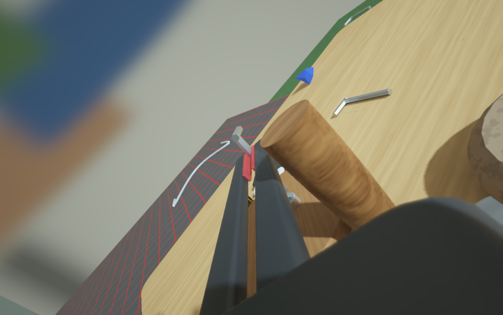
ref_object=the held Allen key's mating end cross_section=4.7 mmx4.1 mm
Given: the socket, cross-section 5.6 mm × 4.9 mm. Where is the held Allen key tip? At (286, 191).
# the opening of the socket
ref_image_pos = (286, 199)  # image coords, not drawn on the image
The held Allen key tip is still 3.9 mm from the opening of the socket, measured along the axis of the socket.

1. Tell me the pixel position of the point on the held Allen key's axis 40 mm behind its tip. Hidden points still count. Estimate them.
(240, 142)
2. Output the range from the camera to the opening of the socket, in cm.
15.2 cm
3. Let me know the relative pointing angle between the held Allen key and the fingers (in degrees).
97 degrees
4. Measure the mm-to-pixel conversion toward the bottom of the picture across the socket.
1.7
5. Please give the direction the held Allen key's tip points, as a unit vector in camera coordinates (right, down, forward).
[0.66, 0.71, 0.22]
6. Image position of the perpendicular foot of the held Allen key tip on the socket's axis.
(282, 195)
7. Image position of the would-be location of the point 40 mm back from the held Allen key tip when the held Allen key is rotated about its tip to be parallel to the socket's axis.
(237, 146)
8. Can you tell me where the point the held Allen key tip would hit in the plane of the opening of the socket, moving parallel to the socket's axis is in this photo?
(290, 195)
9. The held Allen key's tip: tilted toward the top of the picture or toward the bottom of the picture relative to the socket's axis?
Down
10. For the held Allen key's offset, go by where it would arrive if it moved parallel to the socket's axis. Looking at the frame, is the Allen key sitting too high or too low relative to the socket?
Too high
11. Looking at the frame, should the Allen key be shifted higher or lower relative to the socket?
Lower
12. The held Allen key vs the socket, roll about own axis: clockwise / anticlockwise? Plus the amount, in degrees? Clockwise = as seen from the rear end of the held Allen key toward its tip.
Can't tell exactly from this view: probably between 20 degrees clockwise and 39 degrees anticlockwise. I'd look again from closer, or from another side.
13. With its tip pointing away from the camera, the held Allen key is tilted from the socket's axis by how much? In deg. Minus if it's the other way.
-4
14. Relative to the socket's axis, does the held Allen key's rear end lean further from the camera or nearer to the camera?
Further
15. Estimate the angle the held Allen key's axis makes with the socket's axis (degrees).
6 degrees
